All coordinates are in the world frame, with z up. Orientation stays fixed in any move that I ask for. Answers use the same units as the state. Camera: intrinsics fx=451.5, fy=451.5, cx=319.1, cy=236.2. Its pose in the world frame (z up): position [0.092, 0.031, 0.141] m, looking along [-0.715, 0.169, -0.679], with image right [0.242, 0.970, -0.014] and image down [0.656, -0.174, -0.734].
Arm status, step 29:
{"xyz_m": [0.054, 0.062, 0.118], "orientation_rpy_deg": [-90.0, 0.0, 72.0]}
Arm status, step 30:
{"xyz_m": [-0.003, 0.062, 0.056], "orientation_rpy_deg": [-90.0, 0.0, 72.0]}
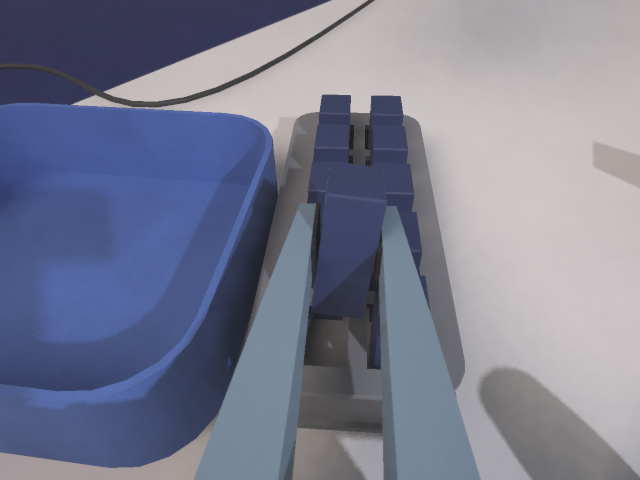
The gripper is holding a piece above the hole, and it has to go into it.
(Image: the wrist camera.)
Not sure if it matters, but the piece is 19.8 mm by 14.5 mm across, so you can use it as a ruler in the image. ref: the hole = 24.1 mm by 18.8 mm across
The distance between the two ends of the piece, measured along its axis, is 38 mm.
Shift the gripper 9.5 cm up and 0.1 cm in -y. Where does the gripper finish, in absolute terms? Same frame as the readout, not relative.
[-0.003, 0.061, 0.151]
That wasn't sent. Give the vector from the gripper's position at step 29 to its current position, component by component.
[-0.057, 0.000, -0.062]
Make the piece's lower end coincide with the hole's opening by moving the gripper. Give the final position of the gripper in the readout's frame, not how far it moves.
[0.000, 0.055, 0.043]
